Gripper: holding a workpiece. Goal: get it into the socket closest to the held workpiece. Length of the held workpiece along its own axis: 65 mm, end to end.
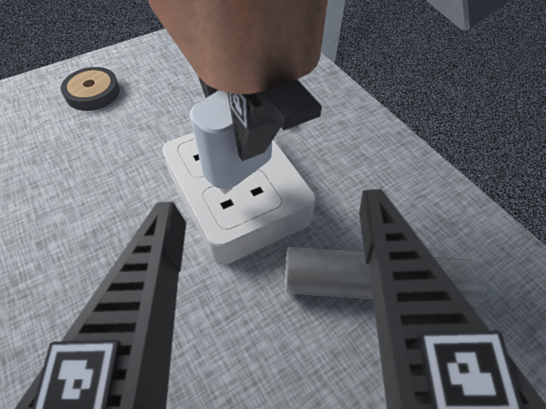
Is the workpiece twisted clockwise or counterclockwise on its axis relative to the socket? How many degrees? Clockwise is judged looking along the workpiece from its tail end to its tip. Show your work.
Across its tip, its midline runs from (222, 193) to (256, 168)
Matched to the socket, that would run from (219, 189) to (259, 172)
So it's rolled about 16° counterclockwise
So: counterclockwise, 16°

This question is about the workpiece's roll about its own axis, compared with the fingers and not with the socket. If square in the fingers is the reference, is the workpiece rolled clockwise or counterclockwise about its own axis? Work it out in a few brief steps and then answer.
Across its tip, its midline runs from (222, 193) to (256, 168)
Square in the fingers, that would run from (219, 189) to (259, 172)
So it's rolled about 16° counterclockwise
So: counterclockwise

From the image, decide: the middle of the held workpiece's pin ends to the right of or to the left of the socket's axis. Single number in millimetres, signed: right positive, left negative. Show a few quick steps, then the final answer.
Tip at (239, 180), socket at (242, 197)
Gap along the axis ≈ 15.2 mm
Pushed straight in, it lands at (240, 194)
Its miss has a component of 1.0 px left
Scale that way ≈ 1.51 px/mm
Offset = 1.0 / 1.51 = 0.7 mm
So: -0.7

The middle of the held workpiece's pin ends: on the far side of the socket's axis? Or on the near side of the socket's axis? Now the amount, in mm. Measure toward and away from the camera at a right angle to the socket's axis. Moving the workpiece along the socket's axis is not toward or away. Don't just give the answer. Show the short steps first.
Tip at (239, 180), socket at (242, 197)
Gap along the axis ≈ 15.2 mm
Pushed straight in, it lands at (240, 194)
Its miss has a component of 3.0 px to the far side
Scale that way ≈ 1.22 px/mm
Offset = 3.0 / 1.22 = 2.5 mm
So: far side, 2.5 mm
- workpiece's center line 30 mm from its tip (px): (236, 148)
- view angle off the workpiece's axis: 38°
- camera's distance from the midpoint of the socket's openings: 26.4 cm
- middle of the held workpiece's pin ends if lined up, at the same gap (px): (241, 183)
